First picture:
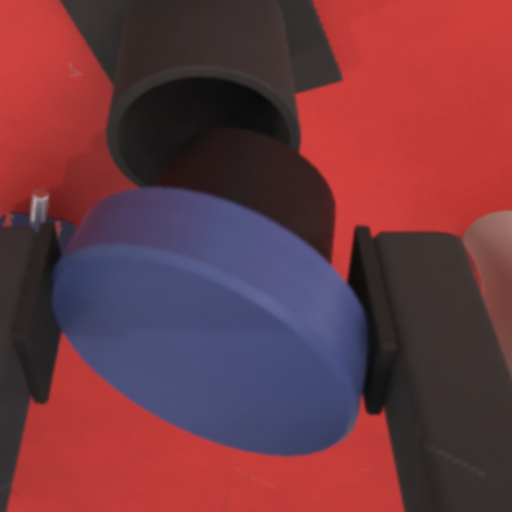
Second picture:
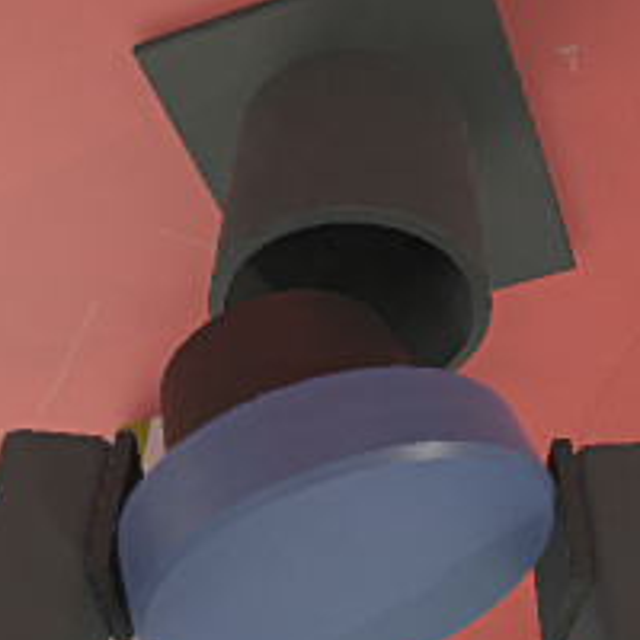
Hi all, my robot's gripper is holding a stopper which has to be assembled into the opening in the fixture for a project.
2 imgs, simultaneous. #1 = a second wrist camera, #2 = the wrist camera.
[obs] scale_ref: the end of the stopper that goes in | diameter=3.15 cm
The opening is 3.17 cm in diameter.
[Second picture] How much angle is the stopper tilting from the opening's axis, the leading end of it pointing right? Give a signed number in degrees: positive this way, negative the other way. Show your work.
Leading end at (278, 379)
30 mm back along its center line: (357, 591)
If it were straight, that would be at (257, 604)
The difference has a component of 98.7 px right
At about 10.23 px/mm, that's 98.7 / 10.23 = 9.6 mm
Its back end leans asin(9.6 / 30) = 19° that way, so its leading end points left
=> -19
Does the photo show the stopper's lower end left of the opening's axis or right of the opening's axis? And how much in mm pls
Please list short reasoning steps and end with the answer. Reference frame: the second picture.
Leading end at (278, 379), opening at (349, 317)
Gap along the axis ≈ 10.8 mm
Pushed straight in, it lands at (284, 314)
Its miss has a component of 65.4 px left
Scale that way ≈ 7.97 px/mm
Offset = 65.4 / 7.97 = 8.2 mm
=> 8.2 mm left
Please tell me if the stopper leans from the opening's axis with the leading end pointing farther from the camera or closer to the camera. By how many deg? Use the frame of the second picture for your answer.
2 degrees farther
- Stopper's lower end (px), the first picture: (250, 191)
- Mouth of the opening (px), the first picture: (202, 142)
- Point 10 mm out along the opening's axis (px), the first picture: (202, 186)
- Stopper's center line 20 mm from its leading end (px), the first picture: (213, 296)
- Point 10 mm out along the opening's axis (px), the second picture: (348, 377)
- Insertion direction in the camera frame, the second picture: [0.06, -0.54, 0.84]
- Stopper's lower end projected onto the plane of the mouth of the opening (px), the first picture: (247, 143)
